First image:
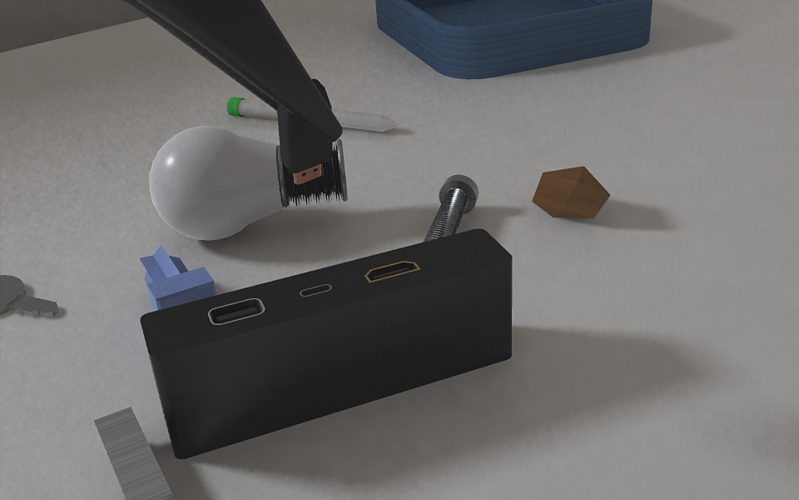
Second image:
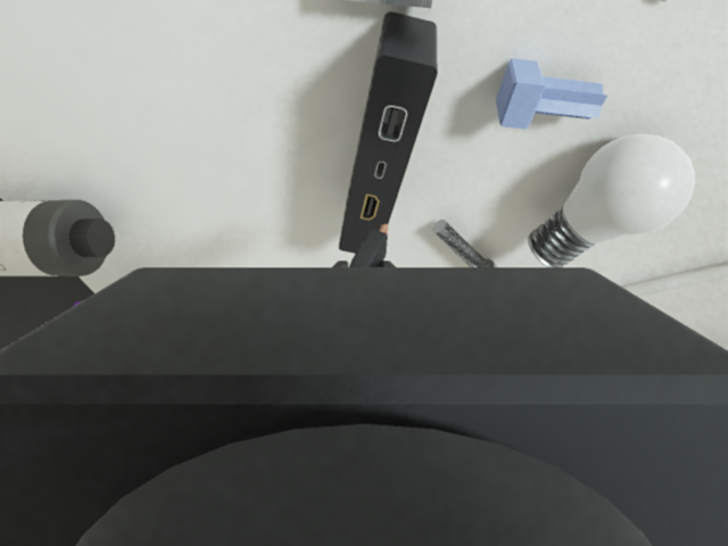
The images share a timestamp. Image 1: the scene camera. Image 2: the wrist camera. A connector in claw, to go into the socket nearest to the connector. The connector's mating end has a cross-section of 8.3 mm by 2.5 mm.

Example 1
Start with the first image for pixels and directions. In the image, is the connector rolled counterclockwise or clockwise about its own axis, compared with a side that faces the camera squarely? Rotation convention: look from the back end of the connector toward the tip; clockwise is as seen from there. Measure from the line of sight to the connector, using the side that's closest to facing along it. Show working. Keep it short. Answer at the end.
Across its tip, its midline runs from [294, 183] to [320, 173]
Square to the camera, that would run from [292, 179] to [322, 177]
So it's rolled about 27° counterclockwise
So: Counterclockwise
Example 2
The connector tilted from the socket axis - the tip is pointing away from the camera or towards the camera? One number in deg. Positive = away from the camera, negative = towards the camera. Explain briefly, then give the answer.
Tip at [307, 178]
10 mm back along its center line: [306, 151]
If it were straight, that would be at [303, 145]
The difference has a component of 4.6 px towards the camera
At about 1.49 px/mm, that's 4.6 / 1.49 = 3.1 mm
Its back end leans asin(3.1 / 10) = 18° that way, so its tip points away from the camera
So: +18
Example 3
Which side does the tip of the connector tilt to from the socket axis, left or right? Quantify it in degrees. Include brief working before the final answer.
Tip at [307, 178]
10 mm back along its center line: [306, 151]
If it were straight, that would be at [303, 145]
The difference has a component of 2.0 px right
At about 3.74 px/mm, that's 2.0 / 3.74 = 0.5 mm
Its back end leans asin(0.5 / 10) = 3° that way, so its tip points left
So: Left, 3°
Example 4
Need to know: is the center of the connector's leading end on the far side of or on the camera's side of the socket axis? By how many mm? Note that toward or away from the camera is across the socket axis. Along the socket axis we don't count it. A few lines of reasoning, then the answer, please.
The first image: tip at [307, 178], socket at [315, 290]
The second image: tip at [385, 231], socket at [380, 170]
Let g be the gap along the axis, d the offset away from the first image's camera, and s the offset to the right in the first image
s ≈ 1.7 mm
In the first image it looks 30.9 mm out along the axis: 0.84 g + 0.54 d = 30.9
In the second image it looks 4.8 mm across the axis (right is positive): 0.94 d - 0.35 s = 4.8
Solving: g = 33.1 mm, d = 5.7 mm
So: Far side, 5.7 mm
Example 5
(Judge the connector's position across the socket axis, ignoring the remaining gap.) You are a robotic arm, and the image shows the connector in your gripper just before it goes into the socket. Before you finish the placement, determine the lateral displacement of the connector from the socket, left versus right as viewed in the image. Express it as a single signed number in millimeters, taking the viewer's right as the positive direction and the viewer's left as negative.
+1.7 mm
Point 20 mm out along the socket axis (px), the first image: [308, 230]
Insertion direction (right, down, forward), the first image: [0.06, 0.86, 0.50]
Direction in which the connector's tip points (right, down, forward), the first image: [-0.04, 0.67, 0.74]
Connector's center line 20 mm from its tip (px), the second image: [365, 264]
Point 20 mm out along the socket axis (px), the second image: [376, 201]
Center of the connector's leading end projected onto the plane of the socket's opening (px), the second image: [390, 177]
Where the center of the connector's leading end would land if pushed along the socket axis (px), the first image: [320, 279]
